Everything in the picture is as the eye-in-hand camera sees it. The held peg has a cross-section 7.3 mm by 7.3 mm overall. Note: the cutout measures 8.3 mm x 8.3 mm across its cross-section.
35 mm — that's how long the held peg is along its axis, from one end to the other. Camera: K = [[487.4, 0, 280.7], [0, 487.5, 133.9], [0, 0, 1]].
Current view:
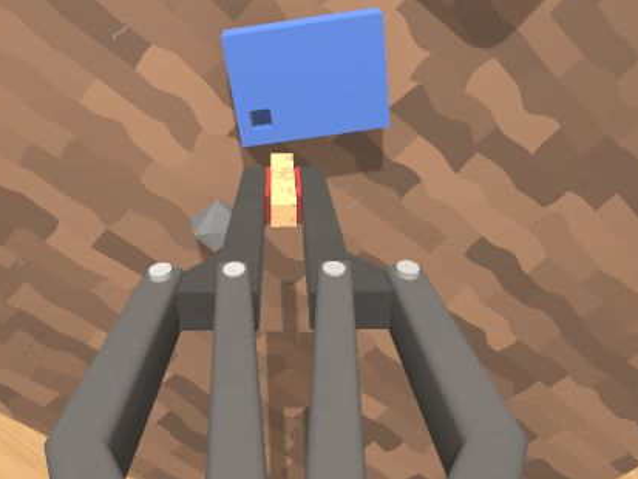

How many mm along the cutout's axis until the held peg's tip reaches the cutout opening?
28.8 mm
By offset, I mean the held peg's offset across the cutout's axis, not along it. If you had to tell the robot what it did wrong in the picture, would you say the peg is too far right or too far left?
I'd say it's too far right.
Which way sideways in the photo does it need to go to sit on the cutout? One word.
left
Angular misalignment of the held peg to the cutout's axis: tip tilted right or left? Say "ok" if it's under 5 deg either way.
ok
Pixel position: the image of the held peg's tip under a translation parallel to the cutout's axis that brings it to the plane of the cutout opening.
[280, 131]
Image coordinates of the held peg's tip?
[282, 163]
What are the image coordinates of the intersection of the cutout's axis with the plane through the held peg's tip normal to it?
[259, 150]
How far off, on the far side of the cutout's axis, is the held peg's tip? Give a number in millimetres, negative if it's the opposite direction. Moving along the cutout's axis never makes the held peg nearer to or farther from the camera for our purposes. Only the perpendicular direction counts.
5.0
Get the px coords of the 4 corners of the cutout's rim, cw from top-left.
[249, 111], [269, 108], [272, 127], [252, 130]
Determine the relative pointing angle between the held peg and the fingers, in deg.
2
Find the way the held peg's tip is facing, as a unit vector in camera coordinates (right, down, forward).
[-0.01, -0.38, 0.93]
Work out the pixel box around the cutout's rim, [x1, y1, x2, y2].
[249, 108, 272, 130]
